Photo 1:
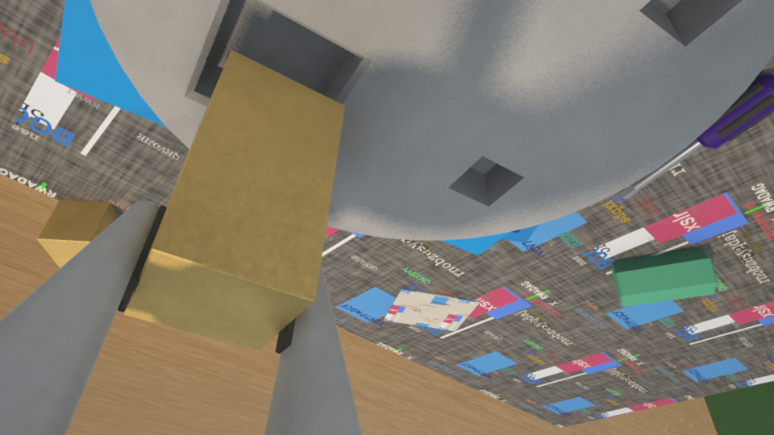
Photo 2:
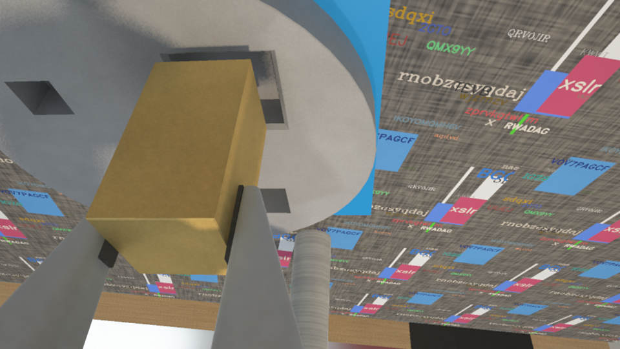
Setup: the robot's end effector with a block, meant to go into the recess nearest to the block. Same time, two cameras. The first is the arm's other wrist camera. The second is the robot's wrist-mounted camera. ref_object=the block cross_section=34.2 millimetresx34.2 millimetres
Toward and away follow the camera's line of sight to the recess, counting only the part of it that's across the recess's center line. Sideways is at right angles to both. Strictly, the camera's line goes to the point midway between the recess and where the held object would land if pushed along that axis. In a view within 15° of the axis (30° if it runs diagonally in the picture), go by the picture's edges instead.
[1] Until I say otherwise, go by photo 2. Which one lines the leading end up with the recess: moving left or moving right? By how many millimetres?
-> Right, 5.3 mm
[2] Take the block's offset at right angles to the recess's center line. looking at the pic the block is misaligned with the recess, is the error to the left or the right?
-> to the left
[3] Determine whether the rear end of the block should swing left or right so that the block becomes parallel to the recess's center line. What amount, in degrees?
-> Right, 1°
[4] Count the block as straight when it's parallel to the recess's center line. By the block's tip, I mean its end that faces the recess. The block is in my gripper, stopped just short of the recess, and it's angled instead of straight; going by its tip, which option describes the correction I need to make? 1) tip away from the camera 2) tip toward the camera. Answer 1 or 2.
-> 2
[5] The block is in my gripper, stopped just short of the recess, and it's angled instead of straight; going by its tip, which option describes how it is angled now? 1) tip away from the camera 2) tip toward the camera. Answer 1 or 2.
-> 1
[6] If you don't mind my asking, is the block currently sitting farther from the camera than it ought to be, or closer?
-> closer
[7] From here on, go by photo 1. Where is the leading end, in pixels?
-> [269, 116]
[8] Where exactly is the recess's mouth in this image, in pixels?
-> [274, 79]
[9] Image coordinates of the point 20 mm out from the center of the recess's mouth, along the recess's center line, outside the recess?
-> [262, 123]
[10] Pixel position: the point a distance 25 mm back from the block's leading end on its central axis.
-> [251, 178]
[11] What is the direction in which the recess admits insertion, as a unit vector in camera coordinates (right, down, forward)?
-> [0.03, -0.78, 0.63]
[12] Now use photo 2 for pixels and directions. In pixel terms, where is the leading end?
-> [215, 97]
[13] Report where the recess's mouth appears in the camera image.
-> [230, 95]
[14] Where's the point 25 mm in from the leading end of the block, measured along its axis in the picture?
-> [201, 146]
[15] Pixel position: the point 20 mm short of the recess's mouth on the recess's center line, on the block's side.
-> [221, 132]
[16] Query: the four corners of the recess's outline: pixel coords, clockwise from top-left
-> [166, 57], [270, 54], [284, 126], [198, 127]
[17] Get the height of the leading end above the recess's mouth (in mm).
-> 8.5 mm
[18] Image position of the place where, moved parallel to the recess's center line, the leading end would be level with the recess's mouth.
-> [219, 82]
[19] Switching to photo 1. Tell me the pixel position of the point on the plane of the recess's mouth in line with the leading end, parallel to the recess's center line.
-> [273, 99]
